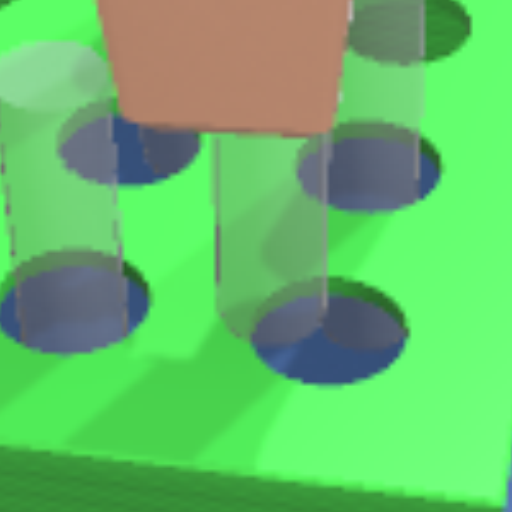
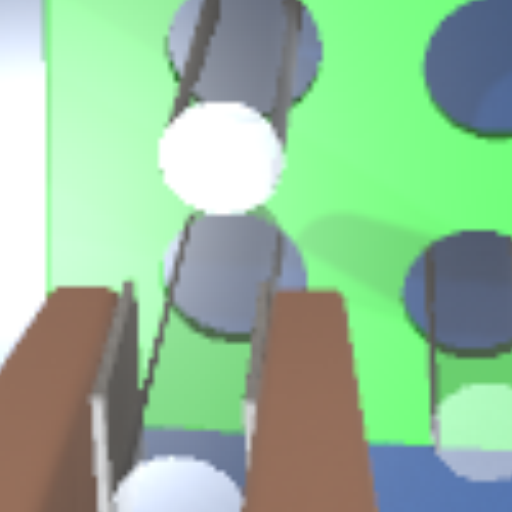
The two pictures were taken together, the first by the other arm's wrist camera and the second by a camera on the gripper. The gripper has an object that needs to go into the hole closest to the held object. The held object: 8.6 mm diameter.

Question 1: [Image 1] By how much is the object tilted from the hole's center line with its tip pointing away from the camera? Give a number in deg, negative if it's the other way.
0.7
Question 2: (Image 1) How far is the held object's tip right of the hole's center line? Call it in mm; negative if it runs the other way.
-4.5
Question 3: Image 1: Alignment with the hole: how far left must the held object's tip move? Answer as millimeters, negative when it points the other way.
-4.5
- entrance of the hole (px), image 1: [328, 330]
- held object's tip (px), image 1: [272, 312]
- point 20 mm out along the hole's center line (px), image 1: [330, 129]
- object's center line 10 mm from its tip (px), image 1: [271, 216]
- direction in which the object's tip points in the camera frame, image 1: [-0.01, 0.69, 0.72]
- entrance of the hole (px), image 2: [234, 278]
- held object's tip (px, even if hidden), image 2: [234, 238]
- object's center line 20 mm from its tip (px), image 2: [210, 356]
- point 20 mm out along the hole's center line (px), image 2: [213, 398]
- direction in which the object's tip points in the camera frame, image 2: [0.04, -0.44, 0.90]
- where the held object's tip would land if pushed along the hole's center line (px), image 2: [235, 231]
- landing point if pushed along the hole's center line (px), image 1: [272, 324]
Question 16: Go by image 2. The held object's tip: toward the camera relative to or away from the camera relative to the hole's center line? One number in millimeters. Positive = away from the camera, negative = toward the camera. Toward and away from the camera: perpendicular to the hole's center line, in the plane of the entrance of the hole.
-4.5
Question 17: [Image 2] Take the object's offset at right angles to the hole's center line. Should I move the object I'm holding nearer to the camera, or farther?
I should move it farther.
